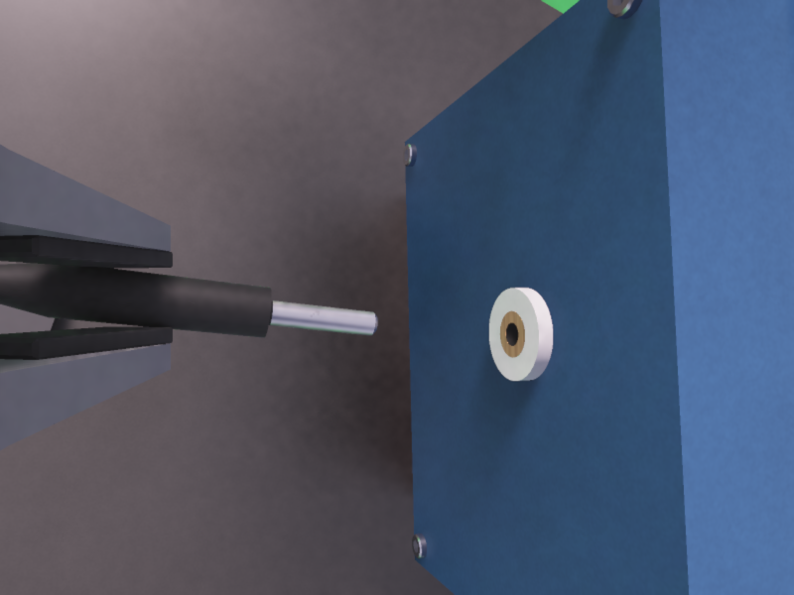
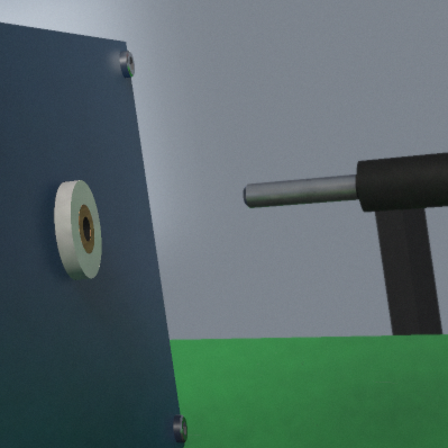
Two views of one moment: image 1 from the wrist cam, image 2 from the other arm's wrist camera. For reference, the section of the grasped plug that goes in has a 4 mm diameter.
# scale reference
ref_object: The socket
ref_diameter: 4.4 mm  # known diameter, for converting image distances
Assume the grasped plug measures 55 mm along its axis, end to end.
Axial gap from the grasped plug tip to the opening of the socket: 28.2 mm
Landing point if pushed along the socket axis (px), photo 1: (519, 321)
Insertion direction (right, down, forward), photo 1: [0.93, 0.00, 0.36]
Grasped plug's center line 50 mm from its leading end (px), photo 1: (37, 287)
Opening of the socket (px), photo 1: (512, 334)
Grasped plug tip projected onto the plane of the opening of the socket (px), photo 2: (80, 215)
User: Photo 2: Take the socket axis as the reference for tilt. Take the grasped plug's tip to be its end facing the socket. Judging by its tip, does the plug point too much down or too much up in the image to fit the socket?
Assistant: up
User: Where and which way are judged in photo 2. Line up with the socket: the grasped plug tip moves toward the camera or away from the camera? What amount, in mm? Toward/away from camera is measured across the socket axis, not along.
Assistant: Away, 2.5 mm
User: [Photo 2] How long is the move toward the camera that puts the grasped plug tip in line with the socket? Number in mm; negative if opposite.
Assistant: -2.5
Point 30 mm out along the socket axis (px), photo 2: (260, 210)
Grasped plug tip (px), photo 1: (375, 324)
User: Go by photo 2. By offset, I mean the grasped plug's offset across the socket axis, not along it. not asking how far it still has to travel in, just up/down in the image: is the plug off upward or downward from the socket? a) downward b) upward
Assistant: b
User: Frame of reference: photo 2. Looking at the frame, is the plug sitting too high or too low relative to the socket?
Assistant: Too high
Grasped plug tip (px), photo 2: (245, 196)
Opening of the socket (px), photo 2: (86, 229)
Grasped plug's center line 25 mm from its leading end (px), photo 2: (410, 182)
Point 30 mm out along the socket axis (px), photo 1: (360, 338)
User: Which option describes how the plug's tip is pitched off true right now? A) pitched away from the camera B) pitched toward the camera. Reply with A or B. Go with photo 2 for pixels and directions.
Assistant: A
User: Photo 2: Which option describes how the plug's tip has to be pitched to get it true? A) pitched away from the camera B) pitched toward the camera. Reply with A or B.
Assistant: B
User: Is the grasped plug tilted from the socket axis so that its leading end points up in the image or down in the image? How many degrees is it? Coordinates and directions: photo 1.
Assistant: Down, 7°
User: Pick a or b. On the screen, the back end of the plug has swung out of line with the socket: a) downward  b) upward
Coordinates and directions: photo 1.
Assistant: b
